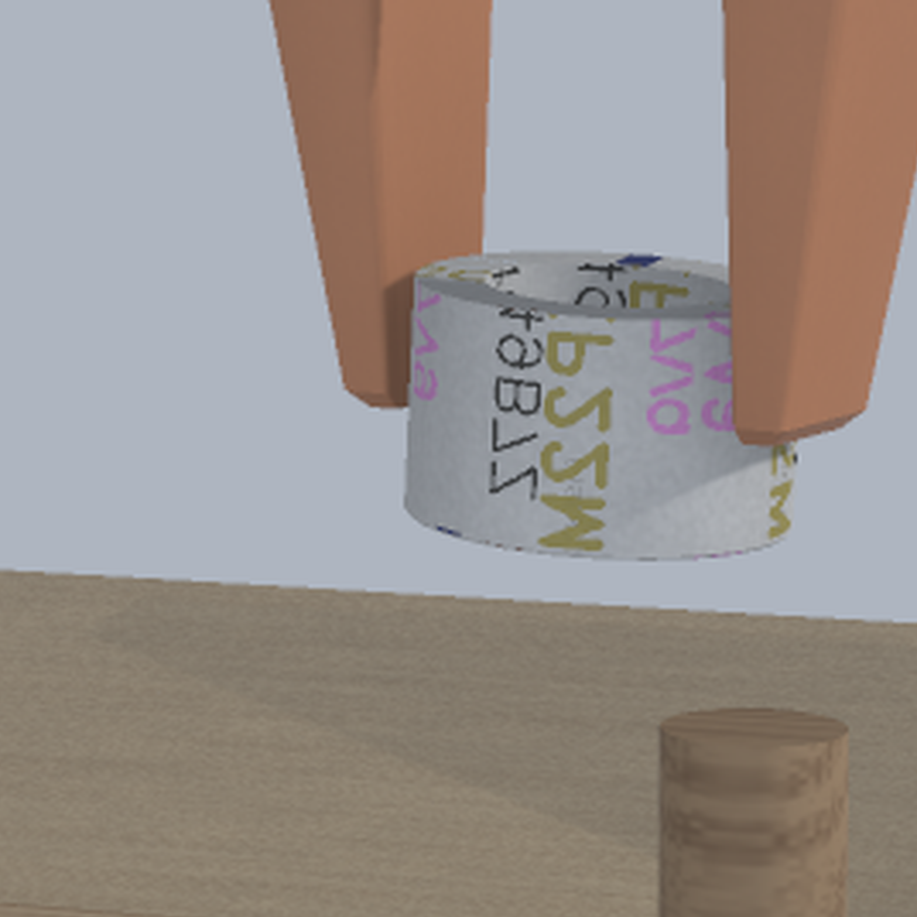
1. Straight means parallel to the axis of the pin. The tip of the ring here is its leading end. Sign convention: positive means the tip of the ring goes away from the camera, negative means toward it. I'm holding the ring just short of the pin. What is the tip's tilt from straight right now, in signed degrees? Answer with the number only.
2

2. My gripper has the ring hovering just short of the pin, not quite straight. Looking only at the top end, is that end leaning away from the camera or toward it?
Toward the camera.

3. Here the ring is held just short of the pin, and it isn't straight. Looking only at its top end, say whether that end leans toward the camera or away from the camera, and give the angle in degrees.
Toward the camera, 2°

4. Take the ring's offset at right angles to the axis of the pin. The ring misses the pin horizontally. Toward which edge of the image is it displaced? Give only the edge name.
left

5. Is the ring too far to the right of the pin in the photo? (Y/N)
N

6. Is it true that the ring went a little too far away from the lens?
No

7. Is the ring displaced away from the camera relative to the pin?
No

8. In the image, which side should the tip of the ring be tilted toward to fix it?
Right
